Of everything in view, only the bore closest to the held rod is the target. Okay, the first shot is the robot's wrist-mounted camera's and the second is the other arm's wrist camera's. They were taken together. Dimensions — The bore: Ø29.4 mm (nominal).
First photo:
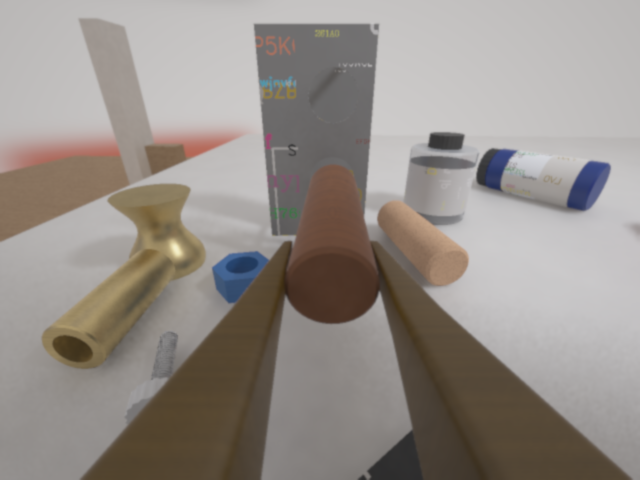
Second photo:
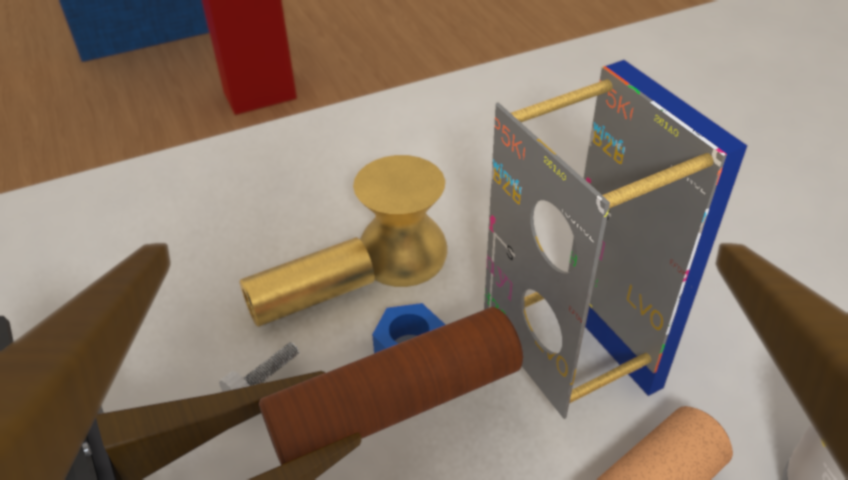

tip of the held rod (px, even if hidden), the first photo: (332, 187)
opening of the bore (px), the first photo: (331, 179)
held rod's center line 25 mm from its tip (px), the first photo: (332, 201)
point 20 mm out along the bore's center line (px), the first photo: (333, 188)
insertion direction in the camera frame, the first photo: [0.00, -0.46, 0.89]
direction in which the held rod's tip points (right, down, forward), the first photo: [0.04, -0.46, 0.89]
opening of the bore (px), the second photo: (541, 321)
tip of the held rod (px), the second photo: (506, 337)
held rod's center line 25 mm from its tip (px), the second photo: (453, 360)
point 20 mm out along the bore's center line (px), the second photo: (501, 340)
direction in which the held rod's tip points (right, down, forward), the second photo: [0.90, -0.32, 0.29]
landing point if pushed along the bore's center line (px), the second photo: (540, 322)
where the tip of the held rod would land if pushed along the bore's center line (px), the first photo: (331, 179)

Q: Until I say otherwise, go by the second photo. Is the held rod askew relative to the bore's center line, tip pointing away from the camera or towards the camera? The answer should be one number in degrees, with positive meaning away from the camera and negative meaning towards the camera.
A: -2

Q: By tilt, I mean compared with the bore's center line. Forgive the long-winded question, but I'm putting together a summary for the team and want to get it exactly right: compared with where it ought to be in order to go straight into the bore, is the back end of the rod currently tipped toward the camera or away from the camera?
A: Away

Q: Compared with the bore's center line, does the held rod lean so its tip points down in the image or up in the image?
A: down

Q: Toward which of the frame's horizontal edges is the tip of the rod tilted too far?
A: Toward the bottom edge
